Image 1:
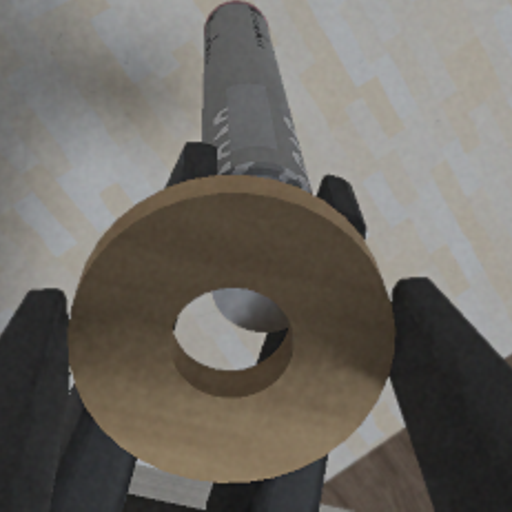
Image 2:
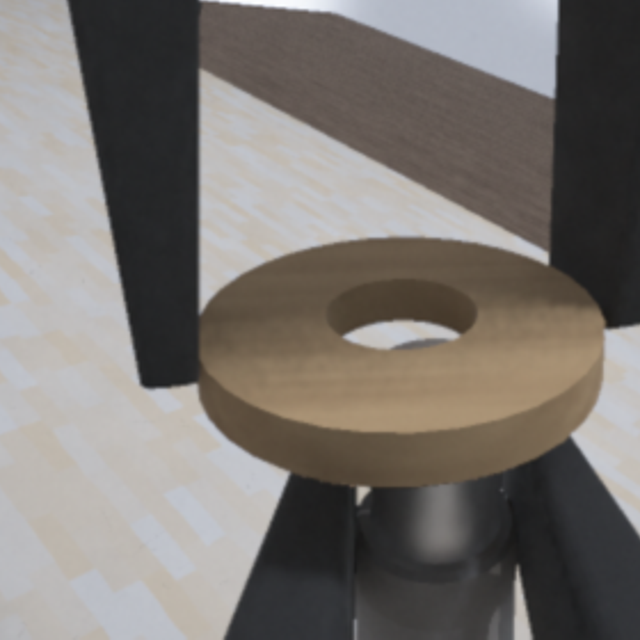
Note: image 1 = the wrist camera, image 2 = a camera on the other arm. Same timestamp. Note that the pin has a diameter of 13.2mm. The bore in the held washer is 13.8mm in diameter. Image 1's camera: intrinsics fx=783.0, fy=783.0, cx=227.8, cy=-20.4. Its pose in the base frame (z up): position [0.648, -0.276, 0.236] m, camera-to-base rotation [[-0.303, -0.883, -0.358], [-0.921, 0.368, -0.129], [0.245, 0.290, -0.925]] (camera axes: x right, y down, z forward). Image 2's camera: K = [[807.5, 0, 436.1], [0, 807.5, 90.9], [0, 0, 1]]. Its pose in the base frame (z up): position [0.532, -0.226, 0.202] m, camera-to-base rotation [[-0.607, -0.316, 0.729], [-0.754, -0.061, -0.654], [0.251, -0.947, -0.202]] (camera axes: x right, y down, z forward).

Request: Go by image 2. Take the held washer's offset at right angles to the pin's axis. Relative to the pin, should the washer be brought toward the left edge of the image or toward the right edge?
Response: It should be brought toward the right edge.

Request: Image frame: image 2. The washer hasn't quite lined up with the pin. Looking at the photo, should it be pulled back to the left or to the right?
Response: It should be pulled back to the right.

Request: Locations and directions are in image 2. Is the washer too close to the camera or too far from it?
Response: Too close

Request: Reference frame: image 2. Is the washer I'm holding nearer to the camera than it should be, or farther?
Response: It's nearer than it should be.

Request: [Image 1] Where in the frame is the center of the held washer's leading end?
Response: (230, 318)

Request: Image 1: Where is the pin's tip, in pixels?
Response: (265, 284)

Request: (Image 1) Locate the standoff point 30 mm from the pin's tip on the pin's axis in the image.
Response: (290, 495)

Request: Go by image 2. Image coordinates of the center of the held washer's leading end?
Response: (401, 356)

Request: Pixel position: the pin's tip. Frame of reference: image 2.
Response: (437, 372)

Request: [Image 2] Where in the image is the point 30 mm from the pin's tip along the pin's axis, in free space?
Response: (440, 68)

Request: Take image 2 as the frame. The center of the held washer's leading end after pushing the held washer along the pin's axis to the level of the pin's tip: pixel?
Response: (402, 391)

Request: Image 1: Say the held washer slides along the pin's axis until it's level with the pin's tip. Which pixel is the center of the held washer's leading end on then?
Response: (230, 299)

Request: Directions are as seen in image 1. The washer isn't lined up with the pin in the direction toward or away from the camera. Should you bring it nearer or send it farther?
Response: Nearer
